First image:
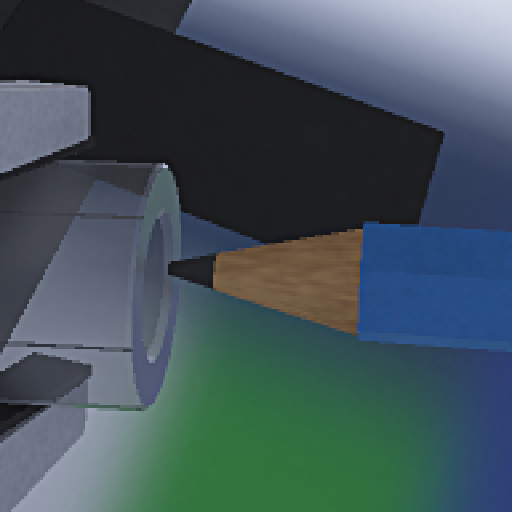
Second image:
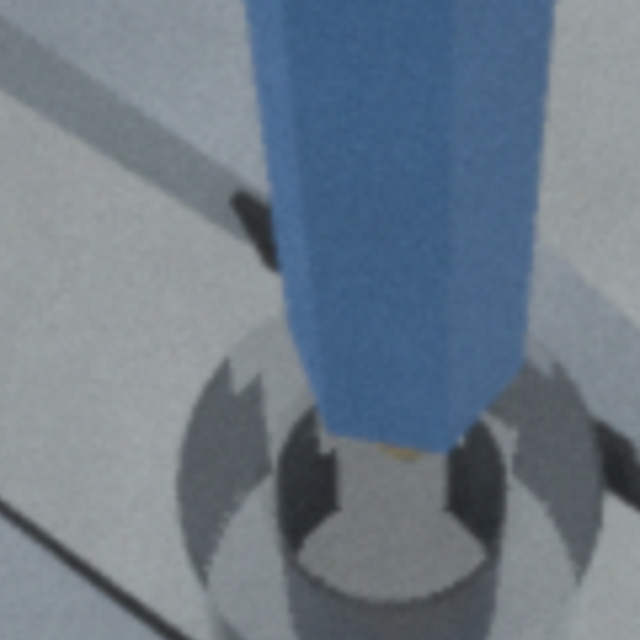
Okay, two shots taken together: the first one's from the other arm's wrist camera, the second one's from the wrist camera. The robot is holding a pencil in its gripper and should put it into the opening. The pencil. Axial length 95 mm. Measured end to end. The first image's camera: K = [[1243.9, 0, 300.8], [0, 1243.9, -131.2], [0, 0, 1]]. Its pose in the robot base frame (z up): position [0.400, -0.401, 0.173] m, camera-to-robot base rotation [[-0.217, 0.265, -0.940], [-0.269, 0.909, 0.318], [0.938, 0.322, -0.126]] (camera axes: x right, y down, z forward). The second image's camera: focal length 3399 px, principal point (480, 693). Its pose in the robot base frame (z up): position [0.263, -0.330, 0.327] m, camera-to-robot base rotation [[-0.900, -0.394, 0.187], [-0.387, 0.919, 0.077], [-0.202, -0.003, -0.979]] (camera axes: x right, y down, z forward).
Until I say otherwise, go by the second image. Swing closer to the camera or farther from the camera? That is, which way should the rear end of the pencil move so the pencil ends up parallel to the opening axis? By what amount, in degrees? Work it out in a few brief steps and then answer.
Leading end at (408, 452)
50 mm back along its center line: (398, 81)
If it were straight, that would be at (411, 53)
The difference has a component of 27.4 px closer to the camera
At about 25.61 px/mm, that's 27.4 / 25.61 = 1.1 mm
Its rear end leans asin(1.1 / 50) = 1° that way, so its leading end points farther from the camera
Answer: Farther, 1°
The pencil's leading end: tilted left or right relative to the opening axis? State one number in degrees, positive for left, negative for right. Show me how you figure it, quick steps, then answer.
Leading end at (408, 452)
50 mm back along its center line: (398, 81)
If it were straight, that would be at (411, 53)
The difference has a component of 13.1 px left
At about 27.41 px/mm, that's 13.1 / 27.41 = 0.5 mm
Its rear end leans asin(0.5 / 50) = 1° that way, so its leading end points right
Answer: -1
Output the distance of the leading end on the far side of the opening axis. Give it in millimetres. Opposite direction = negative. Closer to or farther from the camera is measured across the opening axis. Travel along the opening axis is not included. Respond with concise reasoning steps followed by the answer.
The second image: leading end at (408, 452), opening at (390, 483)
The first image: leading end at (169, 268), opening at (158, 284)
Let g be the gap along the axis, d the offset away from the second image's camera, and s the offset to the right in the second image
s ≈ 0.9 mm
In the second image it looks 1.6 mm out along the axis: 0.28 g + 0.96 d - 0.01 s = 1.6
In the first image it looks 0.9 mm out along the axis: 0.98 g - 0.17 d + 0.1 s = 0.9
Solving: g = 1.1 mm, d = 1.4 mm
Answer: +1.4
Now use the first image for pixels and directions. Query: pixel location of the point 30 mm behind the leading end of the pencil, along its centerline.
(494, 290)
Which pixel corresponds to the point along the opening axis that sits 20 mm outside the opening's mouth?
(372, 294)
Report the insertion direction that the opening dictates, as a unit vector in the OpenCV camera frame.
[-0.99, -0.01, 0.10]
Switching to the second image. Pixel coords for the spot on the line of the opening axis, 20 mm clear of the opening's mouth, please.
(390, 358)
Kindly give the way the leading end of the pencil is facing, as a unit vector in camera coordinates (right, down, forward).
[-0.01, 0.20, 0.98]
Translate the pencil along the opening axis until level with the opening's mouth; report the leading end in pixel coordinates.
(408, 458)
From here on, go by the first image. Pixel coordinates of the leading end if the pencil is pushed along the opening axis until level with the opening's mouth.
(158, 267)
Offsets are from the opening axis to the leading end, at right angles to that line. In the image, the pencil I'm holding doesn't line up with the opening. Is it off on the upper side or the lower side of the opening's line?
upper
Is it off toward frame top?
Yes
